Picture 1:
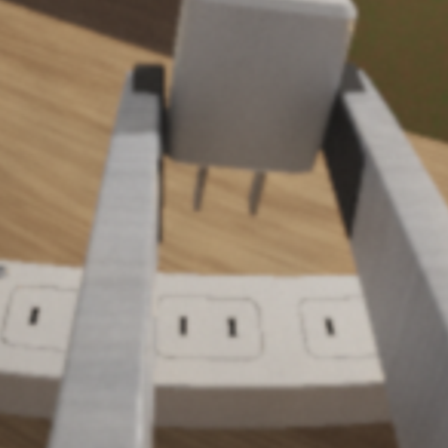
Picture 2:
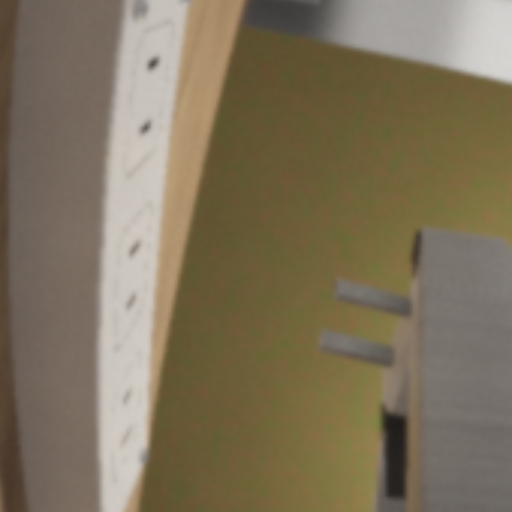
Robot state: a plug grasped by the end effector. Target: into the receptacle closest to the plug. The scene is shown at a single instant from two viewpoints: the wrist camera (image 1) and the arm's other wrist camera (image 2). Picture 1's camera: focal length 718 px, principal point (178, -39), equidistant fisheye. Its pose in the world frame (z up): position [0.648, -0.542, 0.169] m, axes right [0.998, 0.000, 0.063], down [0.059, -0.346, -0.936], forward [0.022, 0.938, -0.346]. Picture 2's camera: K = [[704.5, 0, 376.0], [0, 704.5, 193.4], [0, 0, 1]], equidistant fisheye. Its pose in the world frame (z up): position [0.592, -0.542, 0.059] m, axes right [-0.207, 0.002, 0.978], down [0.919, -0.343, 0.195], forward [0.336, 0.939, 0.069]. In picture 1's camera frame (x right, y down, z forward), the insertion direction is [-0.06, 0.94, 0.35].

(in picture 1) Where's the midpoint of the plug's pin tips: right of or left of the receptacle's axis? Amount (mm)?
0.1 mm left
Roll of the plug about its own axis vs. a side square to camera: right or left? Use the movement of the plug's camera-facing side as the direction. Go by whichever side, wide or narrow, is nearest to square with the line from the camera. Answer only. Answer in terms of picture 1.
Right
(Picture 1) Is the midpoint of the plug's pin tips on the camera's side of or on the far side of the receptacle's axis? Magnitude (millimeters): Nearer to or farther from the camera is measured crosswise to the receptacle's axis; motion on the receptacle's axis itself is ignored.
0.7 mm to the far side
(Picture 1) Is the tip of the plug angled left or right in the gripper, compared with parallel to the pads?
Left
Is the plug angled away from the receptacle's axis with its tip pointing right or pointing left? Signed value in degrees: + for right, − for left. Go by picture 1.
-4
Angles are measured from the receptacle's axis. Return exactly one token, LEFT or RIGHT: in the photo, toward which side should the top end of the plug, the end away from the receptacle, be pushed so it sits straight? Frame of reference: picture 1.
LEFT
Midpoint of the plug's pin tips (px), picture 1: (224, 206)
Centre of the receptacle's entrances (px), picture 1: (207, 327)
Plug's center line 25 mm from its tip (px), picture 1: (244, 115)
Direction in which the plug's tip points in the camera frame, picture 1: [-0.14, 0.93, 0.35]
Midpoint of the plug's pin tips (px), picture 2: (326, 314)
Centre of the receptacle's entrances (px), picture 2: (132, 275)
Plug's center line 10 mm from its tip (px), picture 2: (373, 326)
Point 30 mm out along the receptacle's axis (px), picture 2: (271, 305)
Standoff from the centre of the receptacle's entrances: 41.6 mm
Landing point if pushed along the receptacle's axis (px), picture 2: (133, 274)
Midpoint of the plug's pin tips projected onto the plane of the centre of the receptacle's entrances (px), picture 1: (207, 325)
